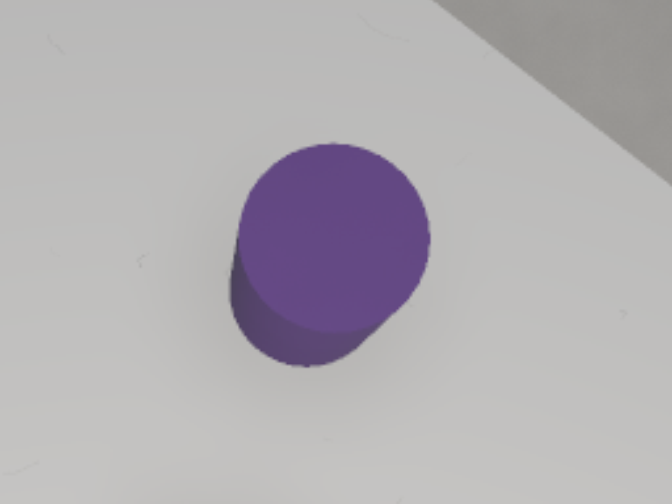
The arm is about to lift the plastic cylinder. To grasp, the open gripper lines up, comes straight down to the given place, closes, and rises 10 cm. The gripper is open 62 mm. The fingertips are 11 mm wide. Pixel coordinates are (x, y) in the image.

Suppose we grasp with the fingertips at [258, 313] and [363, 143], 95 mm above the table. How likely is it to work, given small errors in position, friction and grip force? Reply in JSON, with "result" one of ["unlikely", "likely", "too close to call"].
{"result": "too close to call"}
